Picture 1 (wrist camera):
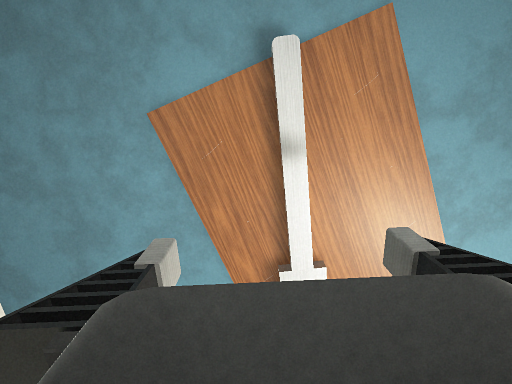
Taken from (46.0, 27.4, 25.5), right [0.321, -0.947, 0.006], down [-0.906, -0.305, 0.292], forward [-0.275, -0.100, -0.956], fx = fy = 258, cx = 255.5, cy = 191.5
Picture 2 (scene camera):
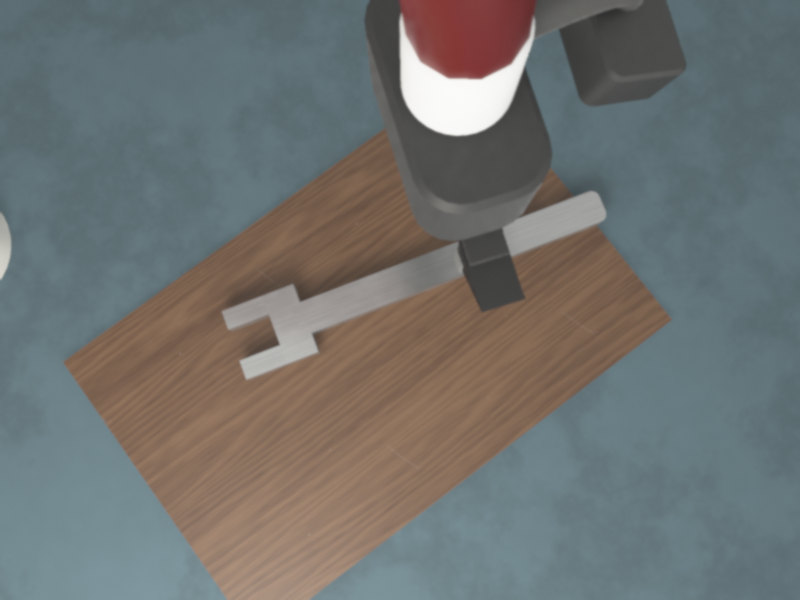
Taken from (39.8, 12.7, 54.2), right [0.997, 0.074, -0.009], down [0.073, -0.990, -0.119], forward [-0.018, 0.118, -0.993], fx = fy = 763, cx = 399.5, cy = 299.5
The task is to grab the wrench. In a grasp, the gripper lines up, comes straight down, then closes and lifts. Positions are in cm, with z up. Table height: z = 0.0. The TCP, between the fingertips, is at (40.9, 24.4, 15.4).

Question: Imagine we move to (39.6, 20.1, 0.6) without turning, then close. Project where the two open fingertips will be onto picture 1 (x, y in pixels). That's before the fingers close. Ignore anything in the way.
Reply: (257, 201) and (346, 197)

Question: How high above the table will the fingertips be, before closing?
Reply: 0.6 cm

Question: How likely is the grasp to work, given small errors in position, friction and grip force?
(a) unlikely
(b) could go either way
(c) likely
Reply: c
